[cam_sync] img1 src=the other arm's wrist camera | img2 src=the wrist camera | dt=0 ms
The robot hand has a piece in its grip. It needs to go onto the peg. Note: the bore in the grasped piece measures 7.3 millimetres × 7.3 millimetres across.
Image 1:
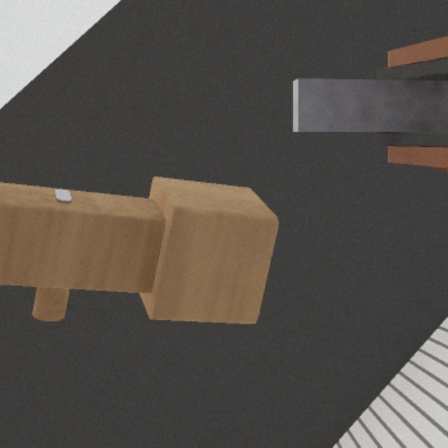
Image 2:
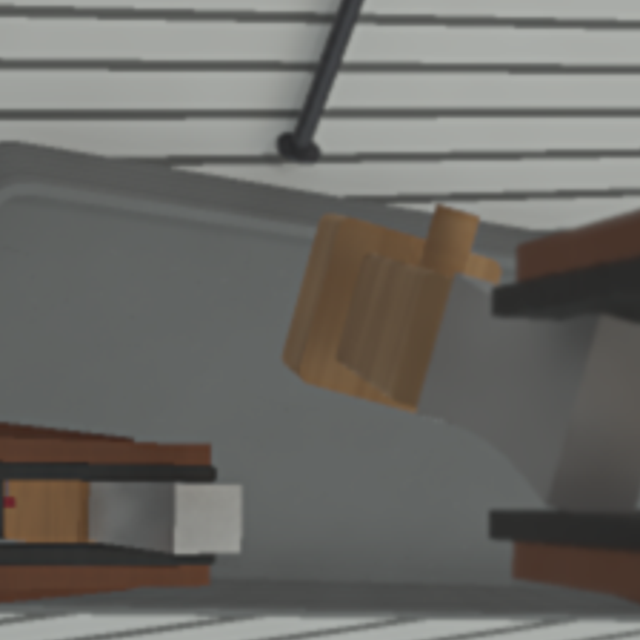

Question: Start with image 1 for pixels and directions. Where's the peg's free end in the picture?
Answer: (295, 105)
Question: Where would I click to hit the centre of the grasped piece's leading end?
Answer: (253, 253)
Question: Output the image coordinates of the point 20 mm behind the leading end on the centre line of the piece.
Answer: (111, 241)
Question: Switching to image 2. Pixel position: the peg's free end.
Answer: (208, 518)
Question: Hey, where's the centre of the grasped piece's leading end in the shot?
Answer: (376, 309)
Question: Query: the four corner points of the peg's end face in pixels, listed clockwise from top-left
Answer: (175, 484), (241, 485), (240, 552), (174, 553)
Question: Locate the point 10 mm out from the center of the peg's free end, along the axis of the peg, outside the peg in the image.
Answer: (242, 522)
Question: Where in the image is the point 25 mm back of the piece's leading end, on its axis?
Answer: (421, 330)
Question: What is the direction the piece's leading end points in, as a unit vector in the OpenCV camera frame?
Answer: [-0.27, -0.16, 0.95]
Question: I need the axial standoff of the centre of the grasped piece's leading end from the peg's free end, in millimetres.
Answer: 4.4
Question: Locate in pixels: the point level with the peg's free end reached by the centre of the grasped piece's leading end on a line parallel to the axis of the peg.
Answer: (359, 312)
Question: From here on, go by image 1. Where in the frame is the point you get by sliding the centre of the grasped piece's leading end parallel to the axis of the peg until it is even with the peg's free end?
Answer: (283, 252)
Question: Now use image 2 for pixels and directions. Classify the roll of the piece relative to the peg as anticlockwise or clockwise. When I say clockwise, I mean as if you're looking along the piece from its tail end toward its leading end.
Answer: Clockwise
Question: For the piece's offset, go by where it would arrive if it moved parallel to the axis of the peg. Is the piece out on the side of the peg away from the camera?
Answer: Yes
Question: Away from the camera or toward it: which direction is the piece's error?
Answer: Away from the camera.
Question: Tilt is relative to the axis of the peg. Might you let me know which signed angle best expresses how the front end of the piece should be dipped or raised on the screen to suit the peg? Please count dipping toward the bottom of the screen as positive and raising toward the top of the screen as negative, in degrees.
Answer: +7.3°
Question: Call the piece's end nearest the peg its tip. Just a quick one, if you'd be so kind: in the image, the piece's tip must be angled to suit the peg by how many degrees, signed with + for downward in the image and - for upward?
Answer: +7.3°
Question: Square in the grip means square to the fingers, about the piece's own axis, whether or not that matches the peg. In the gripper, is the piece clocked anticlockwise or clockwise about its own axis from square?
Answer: Clockwise
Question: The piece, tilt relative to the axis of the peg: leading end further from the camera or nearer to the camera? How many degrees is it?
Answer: 14.4° further
